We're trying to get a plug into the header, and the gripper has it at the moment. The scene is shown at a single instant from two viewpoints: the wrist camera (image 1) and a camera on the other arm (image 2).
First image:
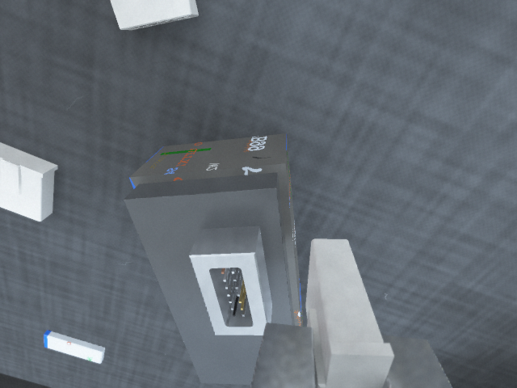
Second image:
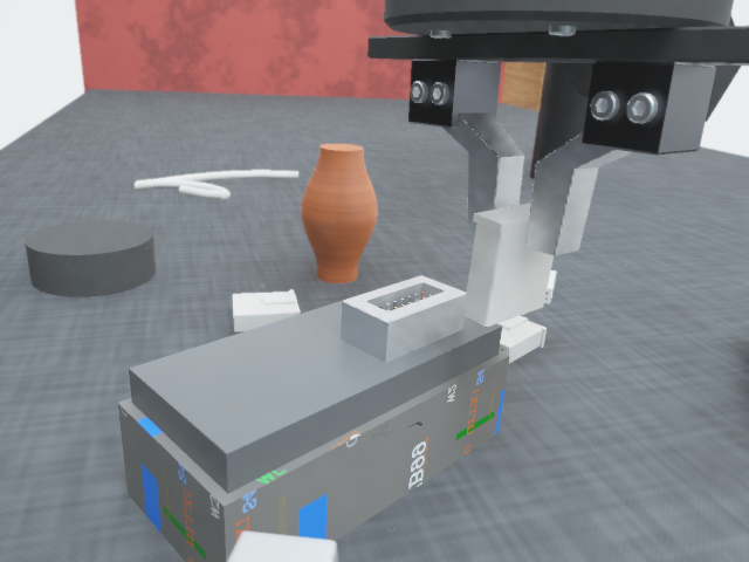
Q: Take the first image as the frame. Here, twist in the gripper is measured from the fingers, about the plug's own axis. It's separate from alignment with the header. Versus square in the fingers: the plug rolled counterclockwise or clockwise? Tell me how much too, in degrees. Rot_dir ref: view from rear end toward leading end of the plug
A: 0 degrees
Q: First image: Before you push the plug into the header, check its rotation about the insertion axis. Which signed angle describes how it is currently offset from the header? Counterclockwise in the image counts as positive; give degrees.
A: -6°
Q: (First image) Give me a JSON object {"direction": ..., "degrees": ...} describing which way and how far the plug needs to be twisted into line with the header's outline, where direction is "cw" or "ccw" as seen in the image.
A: {"direction": "ccw", "degrees": 6}
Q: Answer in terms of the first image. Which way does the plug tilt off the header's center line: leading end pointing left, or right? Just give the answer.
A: Left
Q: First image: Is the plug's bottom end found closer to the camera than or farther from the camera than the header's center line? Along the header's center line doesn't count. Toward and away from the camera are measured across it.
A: Closer
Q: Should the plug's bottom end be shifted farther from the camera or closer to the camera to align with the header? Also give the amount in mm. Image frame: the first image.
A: 14 mm farther
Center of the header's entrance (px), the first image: [232, 299]
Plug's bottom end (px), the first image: [325, 275]
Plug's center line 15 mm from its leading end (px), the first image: [336, 329]
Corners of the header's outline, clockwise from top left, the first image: [208, 268], [240, 267], [253, 326], [225, 326]
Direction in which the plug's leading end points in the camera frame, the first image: [0.05, -0.51, 0.86]
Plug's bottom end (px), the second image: [503, 311]
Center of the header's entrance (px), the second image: [406, 296]
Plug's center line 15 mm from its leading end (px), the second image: [513, 259]
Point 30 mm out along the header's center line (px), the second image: [414, 193]
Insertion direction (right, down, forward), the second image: [-0.06, 0.93, 0.36]
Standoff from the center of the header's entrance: 2 mm
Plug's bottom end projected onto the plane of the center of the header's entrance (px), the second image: [503, 317]
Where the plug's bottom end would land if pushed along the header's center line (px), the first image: [324, 270]
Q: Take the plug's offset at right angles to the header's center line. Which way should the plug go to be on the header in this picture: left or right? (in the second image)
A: left
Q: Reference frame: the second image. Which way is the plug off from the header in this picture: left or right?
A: right
